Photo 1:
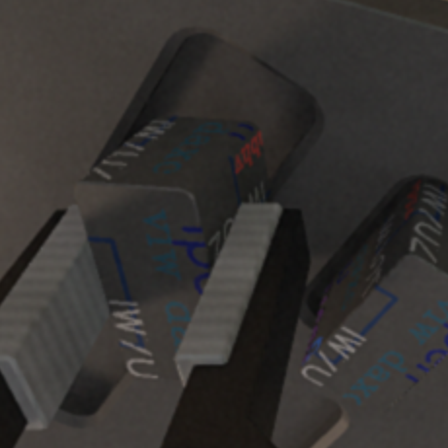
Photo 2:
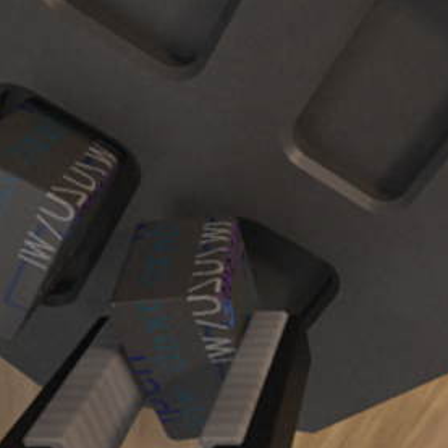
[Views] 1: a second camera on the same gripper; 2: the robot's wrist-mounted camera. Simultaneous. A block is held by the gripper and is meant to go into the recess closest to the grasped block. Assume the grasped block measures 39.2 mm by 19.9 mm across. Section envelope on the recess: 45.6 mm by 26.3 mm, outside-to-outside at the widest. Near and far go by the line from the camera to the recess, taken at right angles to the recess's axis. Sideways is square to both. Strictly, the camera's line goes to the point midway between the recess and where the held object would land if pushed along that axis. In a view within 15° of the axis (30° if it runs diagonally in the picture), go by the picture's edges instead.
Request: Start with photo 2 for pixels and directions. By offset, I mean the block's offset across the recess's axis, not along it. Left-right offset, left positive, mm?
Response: 8.0 mm

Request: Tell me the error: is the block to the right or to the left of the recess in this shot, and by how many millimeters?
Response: To the left, 8.0 millimeters

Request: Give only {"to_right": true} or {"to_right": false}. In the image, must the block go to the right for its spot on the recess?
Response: {"to_right": true}

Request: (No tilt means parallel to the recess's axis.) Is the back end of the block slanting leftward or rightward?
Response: It slants rightward.

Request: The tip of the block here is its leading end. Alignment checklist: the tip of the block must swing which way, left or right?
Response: right

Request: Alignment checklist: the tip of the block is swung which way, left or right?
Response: left

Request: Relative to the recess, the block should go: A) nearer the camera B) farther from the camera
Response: B

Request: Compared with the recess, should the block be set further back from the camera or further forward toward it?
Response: Further back

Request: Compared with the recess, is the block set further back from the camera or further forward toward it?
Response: Further forward

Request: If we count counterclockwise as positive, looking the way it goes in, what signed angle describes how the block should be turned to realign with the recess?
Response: -39°

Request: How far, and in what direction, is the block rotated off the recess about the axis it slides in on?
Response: 39 degrees counterclockwise
